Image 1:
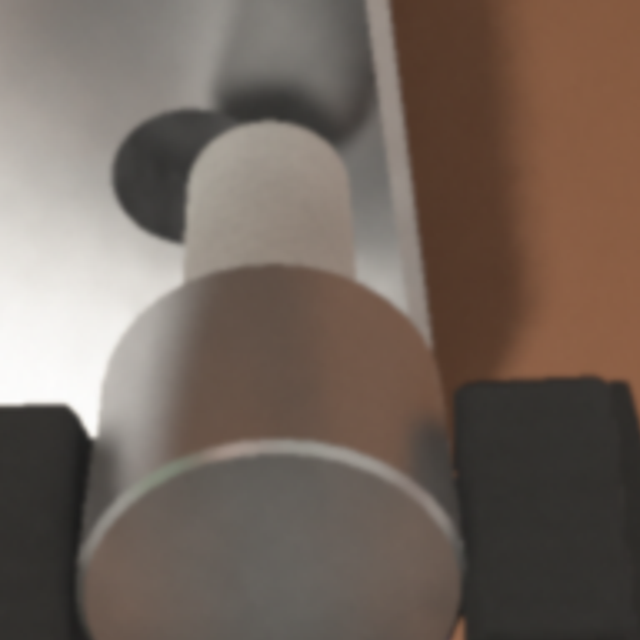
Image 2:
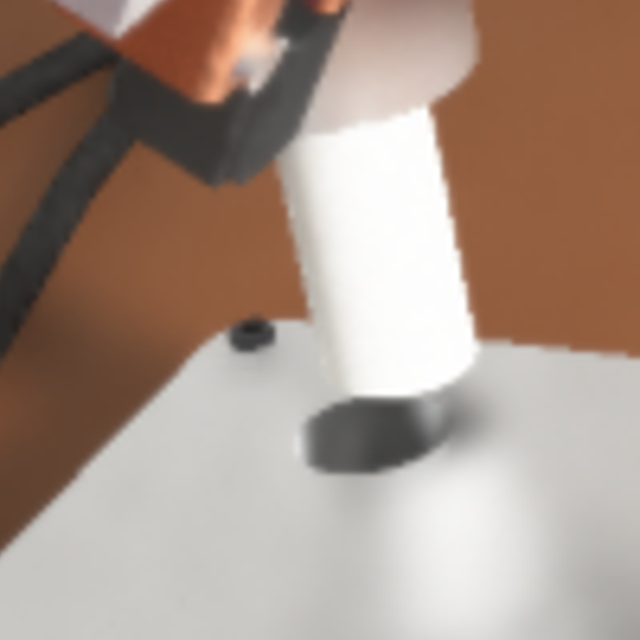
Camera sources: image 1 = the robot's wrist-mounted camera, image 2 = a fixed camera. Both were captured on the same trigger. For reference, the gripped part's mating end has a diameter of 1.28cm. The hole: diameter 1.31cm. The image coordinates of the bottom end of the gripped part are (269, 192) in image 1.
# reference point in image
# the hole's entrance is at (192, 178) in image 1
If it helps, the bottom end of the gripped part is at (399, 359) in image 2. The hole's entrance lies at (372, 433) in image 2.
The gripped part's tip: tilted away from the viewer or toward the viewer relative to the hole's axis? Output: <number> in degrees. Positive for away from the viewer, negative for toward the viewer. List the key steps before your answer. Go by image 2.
Tip at (399, 359)
20 mm back along its center line: (355, 148)
If it were straight, that would be at (358, 149)
The difference has a component of 1.3 px away from the viewer
At about 5.49 px/mm, that's 1.3 / 5.49 = 0.2 mm
Its back end leans asin(0.2 / 20) = 1° that way, so its tip points toward the viewer
So: -1

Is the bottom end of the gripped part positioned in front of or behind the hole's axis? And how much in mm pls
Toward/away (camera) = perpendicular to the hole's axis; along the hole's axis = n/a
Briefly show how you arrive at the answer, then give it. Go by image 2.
Image 2: tip at (399, 359), hole at (372, 433)
Image 1: tip at (269, 192), hole at (192, 178)
Let g be the gap along the axis, d the offset away from image 2's camera, and s the offset to the right in image 2
s ≈ 3.4 mm
In image 2 it looks 5.7 mm out along the axis: 0.87 g + 0.5 d = 5.7
In image 1 it looks 0.7 mm out along the axis: 0.53 g - 0.6 d + 0.6 s = 0.7
Solving: g = 3.5 mm, d = 5.3 mm
So: 5.3 mm behind
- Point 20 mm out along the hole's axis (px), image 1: (183, 325)
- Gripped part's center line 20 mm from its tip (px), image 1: (270, 340)
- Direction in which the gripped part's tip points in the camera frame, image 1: [-0.06, -0.50, 0.86]
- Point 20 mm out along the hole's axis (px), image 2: (330, 223)
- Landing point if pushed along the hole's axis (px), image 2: (406, 395)
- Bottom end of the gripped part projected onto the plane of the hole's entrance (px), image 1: (268, 168)
